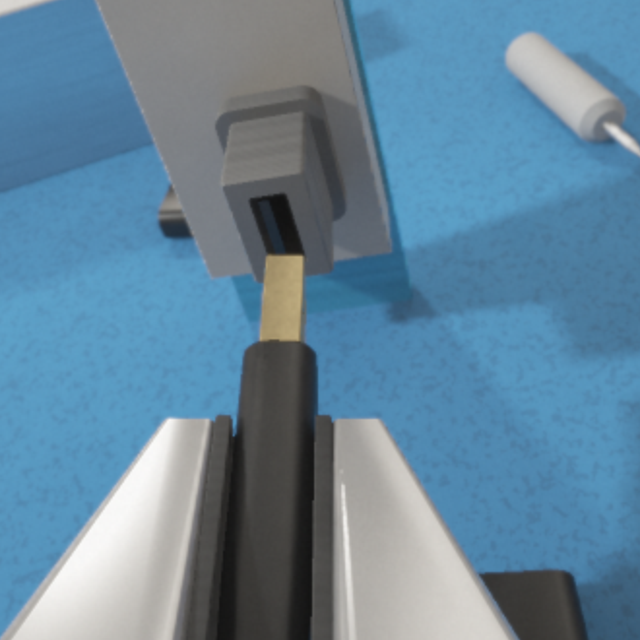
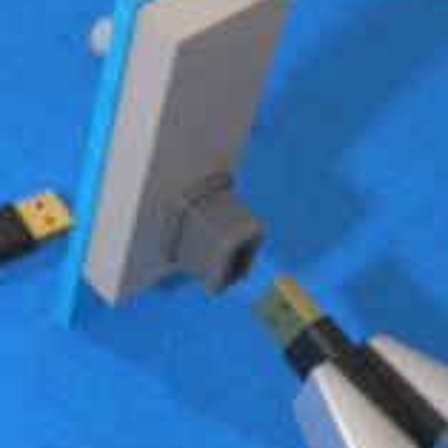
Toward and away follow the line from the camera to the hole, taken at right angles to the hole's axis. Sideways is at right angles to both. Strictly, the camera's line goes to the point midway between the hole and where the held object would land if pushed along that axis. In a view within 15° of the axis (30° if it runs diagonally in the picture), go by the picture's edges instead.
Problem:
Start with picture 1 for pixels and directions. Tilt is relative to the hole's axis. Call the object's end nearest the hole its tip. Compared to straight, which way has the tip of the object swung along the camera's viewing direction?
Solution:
Toward the camera
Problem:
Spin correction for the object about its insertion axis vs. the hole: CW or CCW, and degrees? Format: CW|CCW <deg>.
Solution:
CCW 12
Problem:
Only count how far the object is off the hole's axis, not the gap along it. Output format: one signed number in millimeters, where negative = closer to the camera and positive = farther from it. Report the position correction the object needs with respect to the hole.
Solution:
-0.8
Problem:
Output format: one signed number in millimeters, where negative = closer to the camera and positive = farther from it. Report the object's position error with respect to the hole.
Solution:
0.8
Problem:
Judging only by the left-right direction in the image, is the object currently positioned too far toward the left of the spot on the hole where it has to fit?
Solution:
No
